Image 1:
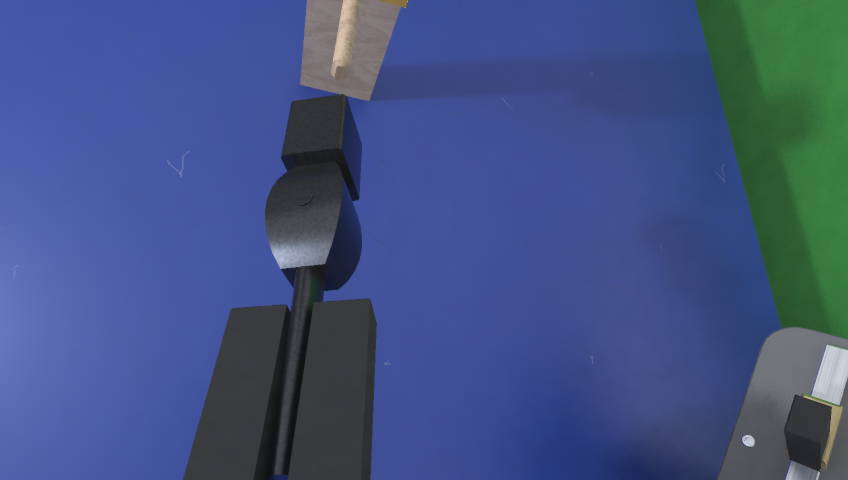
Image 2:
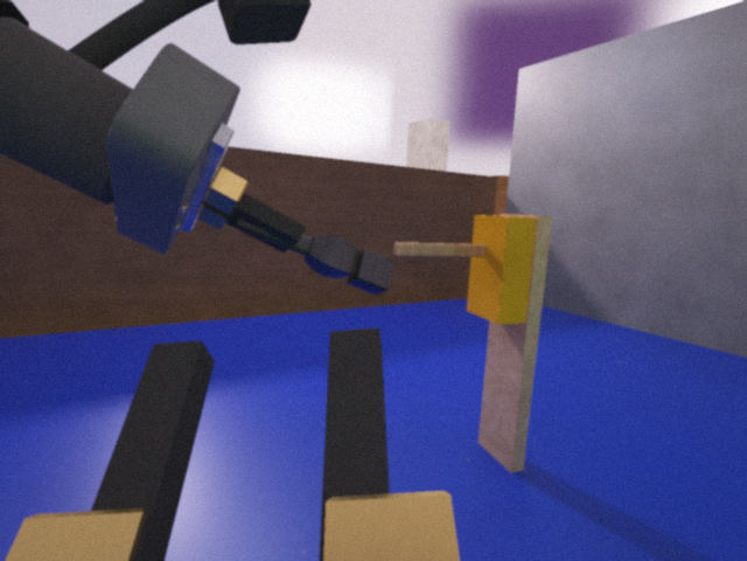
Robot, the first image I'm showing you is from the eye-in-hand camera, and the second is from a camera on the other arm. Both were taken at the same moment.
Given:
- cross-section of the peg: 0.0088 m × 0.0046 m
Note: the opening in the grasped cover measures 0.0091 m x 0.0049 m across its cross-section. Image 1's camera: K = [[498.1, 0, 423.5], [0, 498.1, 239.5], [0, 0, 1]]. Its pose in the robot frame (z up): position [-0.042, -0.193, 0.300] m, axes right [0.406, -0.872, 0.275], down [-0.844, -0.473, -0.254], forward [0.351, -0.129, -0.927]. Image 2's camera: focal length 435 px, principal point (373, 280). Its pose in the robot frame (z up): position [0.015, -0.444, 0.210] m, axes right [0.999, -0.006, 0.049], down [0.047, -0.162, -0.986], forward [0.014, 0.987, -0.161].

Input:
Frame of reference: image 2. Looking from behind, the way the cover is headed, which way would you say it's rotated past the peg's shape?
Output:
Counterclockwise.
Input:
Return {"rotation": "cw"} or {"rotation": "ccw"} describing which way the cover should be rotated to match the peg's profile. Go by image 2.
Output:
{"rotation": "cw"}
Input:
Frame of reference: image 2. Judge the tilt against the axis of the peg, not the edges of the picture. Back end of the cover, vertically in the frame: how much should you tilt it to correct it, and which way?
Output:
21°, down
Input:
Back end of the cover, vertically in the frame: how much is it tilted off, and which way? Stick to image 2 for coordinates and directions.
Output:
21°, up
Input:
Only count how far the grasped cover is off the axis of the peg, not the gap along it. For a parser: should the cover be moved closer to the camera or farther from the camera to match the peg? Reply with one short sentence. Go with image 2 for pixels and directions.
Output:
It should be moved closer to the camera.
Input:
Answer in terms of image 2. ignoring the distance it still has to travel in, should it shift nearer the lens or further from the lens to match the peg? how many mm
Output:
nearer the lens, 3 mm
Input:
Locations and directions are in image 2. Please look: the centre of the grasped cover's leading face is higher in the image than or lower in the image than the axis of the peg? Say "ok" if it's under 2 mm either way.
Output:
lower
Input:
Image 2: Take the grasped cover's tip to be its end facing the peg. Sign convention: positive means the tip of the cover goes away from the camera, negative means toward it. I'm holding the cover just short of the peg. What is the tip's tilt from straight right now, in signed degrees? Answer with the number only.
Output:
5
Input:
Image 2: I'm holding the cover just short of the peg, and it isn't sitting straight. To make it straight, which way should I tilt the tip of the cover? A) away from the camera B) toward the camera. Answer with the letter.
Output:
B
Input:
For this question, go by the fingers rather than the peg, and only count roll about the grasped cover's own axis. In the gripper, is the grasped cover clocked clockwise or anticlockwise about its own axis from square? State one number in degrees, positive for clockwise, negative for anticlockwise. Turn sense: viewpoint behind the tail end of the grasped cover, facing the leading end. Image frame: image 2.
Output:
-3
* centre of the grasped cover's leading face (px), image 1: (328, 124)
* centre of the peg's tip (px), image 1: (339, 73)
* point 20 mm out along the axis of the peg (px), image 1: (328, 142)
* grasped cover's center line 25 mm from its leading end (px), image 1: (321, 188)
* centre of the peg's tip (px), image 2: (394, 249)
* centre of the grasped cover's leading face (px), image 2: (384, 278)
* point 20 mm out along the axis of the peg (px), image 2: (364, 248)
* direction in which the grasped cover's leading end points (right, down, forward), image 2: [0.85, 0.34, 0.40]
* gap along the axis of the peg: 5 mm
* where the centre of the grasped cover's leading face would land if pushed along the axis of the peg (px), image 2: (392, 278)
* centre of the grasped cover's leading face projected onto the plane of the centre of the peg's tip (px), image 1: (331, 108)
